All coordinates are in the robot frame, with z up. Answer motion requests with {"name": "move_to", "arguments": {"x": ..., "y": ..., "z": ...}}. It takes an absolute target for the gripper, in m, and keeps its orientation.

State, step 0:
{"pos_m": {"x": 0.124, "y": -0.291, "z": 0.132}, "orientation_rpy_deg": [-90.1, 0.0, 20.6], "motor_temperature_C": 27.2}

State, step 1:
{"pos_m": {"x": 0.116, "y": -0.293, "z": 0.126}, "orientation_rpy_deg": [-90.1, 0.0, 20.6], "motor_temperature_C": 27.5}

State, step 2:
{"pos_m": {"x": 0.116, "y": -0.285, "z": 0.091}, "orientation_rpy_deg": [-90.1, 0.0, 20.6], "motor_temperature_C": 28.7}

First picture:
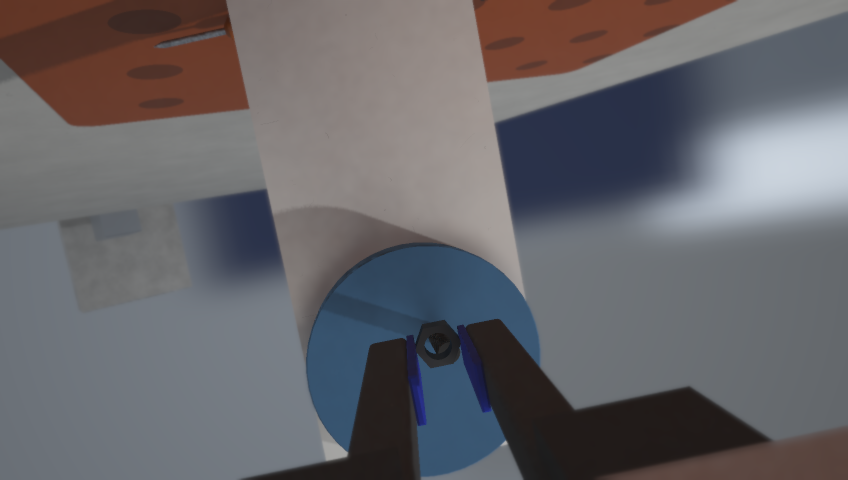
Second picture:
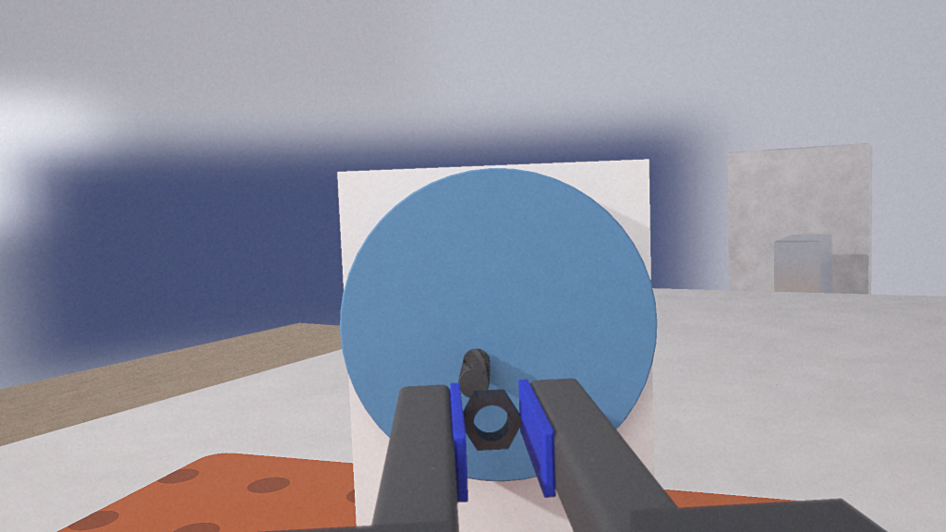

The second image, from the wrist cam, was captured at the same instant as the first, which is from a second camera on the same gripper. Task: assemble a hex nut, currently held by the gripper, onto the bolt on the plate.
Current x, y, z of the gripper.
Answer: {"x": 0.116, "y": -0.285, "z": 0.091}

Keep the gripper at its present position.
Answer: {"name": "move_to", "arguments": {"x": 0.116, "y": -0.285, "z": 0.091}}

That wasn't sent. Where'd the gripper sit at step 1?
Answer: {"x": 0.116, "y": -0.293, "z": 0.126}
